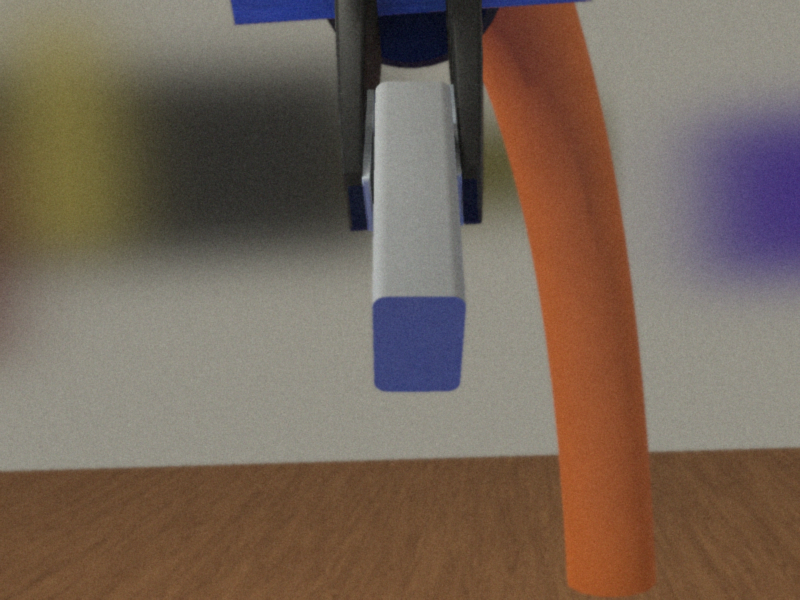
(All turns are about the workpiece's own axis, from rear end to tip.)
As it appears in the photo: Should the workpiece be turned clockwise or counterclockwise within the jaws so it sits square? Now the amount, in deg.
4° counterclockwise

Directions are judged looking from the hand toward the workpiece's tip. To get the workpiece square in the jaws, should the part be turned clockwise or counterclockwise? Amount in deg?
4° clockwise
